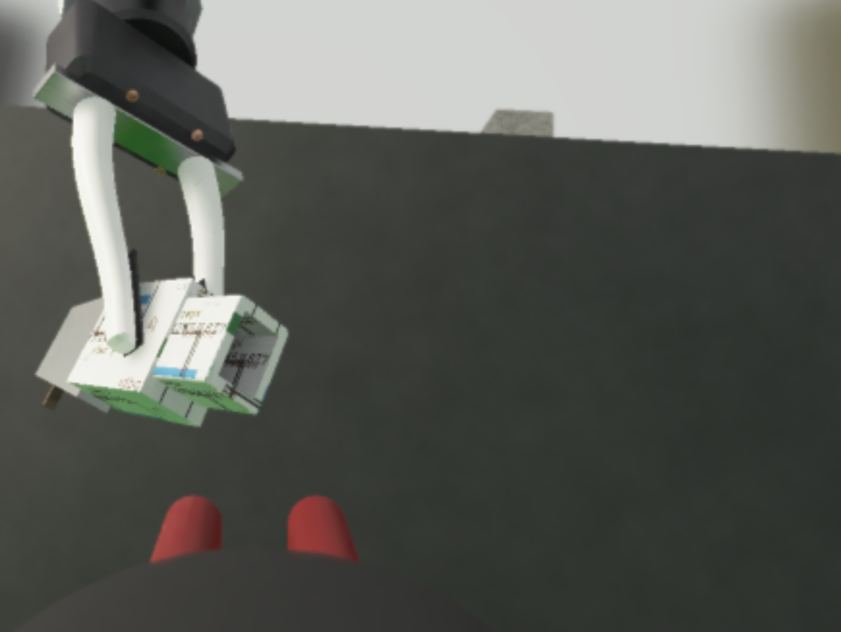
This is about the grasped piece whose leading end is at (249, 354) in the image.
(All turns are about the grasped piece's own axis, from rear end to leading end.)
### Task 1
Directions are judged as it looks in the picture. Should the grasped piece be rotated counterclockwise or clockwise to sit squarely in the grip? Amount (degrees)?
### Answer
Counterclockwise, 13.3°

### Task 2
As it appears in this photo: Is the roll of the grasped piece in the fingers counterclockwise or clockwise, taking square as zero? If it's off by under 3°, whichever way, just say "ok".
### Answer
Clockwise

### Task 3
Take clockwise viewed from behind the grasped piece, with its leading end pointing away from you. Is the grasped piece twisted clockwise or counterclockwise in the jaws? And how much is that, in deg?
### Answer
Counterclockwise, 13.3°
